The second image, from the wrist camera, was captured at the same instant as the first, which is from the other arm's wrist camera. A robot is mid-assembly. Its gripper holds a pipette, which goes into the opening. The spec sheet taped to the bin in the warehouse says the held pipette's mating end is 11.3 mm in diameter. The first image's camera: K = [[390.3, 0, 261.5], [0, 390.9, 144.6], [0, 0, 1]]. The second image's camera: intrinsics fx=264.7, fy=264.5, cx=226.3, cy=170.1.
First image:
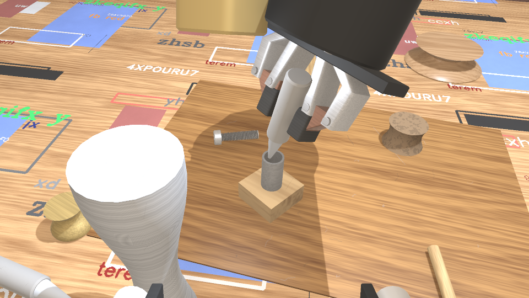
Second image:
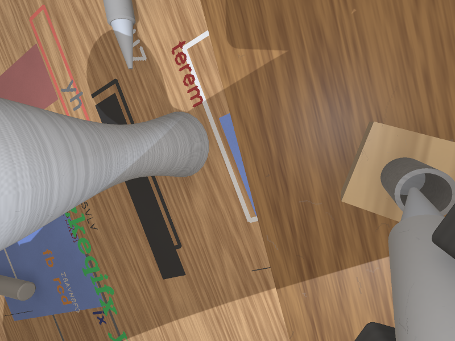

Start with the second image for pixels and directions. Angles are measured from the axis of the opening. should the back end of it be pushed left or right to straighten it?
right
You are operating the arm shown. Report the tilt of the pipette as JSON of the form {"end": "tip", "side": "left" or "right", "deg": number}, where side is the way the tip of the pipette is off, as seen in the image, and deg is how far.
{"end": "tip", "side": "right", "deg": 5}
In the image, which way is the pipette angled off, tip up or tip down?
Tip up
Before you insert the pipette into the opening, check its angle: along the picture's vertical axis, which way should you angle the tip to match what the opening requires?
Down
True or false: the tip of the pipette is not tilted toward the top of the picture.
False
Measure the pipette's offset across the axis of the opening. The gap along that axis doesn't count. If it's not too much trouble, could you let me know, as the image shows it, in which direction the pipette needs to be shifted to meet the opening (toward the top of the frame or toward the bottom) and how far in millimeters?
Toward the bottom of the frame, 1 mm
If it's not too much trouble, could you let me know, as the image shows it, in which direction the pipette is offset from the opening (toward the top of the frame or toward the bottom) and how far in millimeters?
Toward the top of the frame, 1 mm
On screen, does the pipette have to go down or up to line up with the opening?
Down
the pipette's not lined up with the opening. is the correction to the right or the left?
to the right
